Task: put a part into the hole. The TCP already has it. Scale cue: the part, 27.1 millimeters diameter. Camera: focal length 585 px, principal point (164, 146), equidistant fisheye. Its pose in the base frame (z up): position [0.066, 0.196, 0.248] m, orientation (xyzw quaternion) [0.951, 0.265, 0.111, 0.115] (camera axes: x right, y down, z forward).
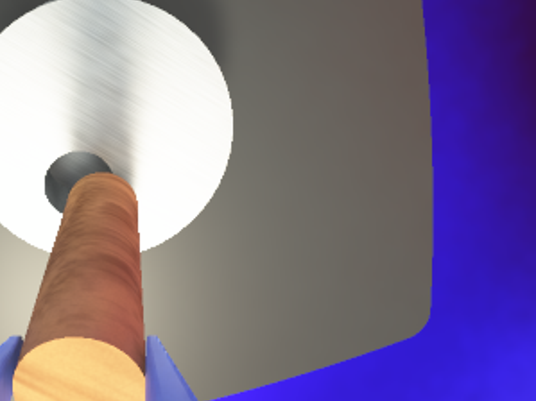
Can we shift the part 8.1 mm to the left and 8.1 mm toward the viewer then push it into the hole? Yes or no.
No. Tilt the part's back end 5° to the right and 3° away from the viewer, pivoting on its tip. Then make that move, and guide it straight in.

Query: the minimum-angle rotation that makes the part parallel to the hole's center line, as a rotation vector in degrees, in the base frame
[0, 6, 0]

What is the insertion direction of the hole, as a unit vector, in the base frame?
[0.00, 0.00, -1.00]
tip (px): (102, 206)
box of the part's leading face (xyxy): [67, 172, 137, 239]
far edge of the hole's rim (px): (82, 218)
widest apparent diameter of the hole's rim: 71 px
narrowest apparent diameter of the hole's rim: 67 px
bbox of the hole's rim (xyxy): [43, 151, 114, 217]
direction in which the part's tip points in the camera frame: [-0.06, -0.23, 0.97]
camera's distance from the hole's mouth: 22.3 cm
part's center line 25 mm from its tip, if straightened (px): (106, 233)
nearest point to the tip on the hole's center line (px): (79, 188)
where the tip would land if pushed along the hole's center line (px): (102, 203)
